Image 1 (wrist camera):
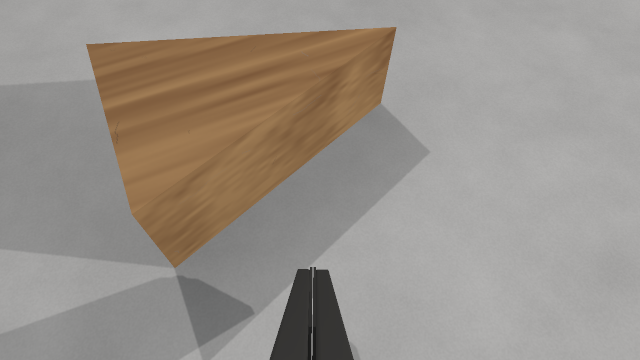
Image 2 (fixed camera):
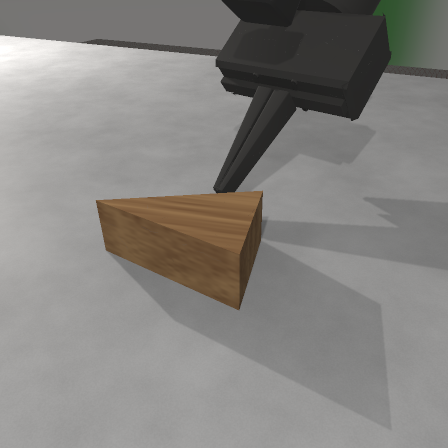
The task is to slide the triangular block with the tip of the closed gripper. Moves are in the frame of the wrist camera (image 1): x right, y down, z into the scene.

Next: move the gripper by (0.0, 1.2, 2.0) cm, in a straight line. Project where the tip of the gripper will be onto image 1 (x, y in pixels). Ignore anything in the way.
(312, 310)

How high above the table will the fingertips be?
-0.8 cm

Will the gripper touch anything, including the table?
Yes.
